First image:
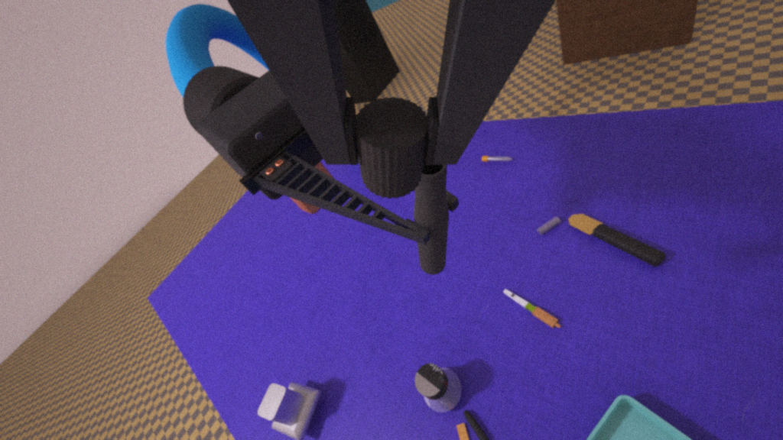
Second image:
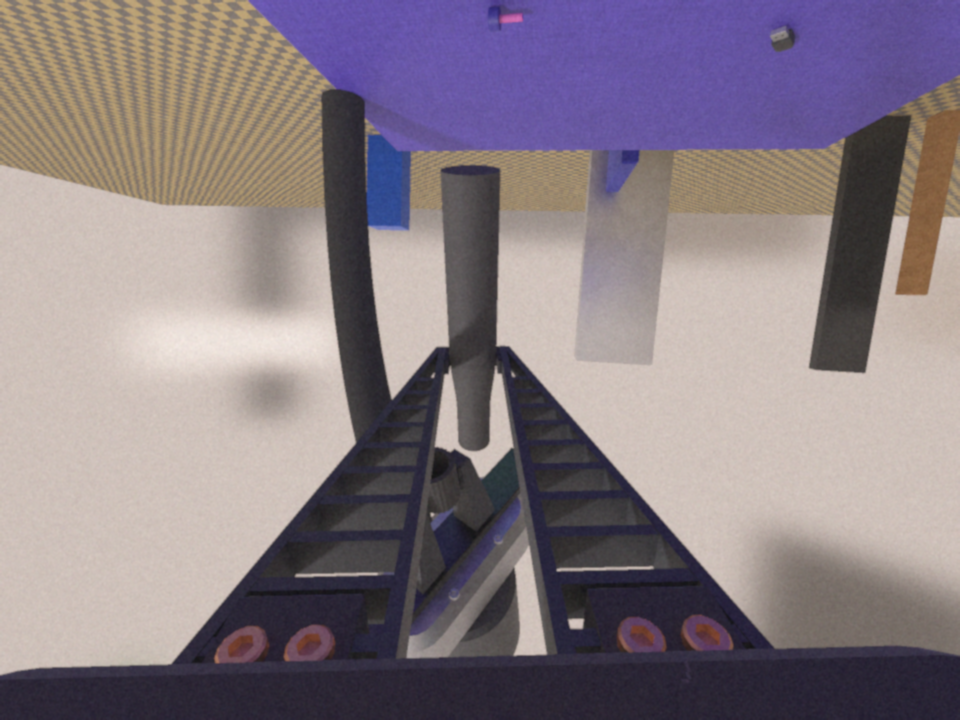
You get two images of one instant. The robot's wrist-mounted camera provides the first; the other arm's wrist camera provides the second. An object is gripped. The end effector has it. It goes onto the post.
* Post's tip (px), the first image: [429, 163]
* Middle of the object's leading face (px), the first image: [391, 173]
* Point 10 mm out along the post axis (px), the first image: [428, 144]
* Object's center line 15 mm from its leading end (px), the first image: [391, 139]
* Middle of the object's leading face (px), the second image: [431, 464]
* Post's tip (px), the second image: [474, 440]
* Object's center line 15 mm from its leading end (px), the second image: [437, 486]
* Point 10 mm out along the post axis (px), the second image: [474, 458]
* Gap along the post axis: 0.0120 m
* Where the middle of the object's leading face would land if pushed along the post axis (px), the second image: [429, 443]
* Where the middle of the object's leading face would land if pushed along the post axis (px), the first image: [395, 194]

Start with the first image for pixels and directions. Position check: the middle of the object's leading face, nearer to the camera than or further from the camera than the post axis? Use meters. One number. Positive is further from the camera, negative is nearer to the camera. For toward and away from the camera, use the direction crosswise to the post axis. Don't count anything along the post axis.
-0.0119

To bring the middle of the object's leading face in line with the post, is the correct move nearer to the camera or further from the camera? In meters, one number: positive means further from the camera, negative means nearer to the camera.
0.0119

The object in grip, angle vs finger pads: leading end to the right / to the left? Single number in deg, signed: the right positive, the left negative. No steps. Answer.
0

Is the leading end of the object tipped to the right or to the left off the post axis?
Left

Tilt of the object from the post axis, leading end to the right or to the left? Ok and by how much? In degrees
7° left

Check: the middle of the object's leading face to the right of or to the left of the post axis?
Left

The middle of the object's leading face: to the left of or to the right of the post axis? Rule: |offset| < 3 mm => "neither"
Left

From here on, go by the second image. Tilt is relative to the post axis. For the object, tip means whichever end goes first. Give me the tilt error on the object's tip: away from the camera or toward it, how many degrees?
Toward the camera, 5°

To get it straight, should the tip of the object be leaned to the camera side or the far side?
Lean it 5° to the far side.
